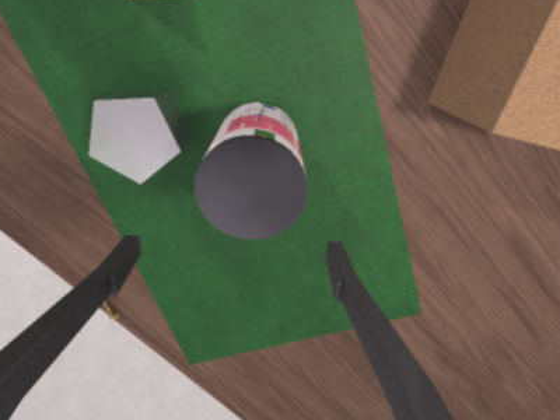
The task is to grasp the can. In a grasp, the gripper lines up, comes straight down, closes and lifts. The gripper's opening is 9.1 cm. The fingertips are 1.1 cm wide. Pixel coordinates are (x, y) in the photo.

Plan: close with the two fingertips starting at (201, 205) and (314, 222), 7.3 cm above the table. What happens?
It slips out as the fingers close.
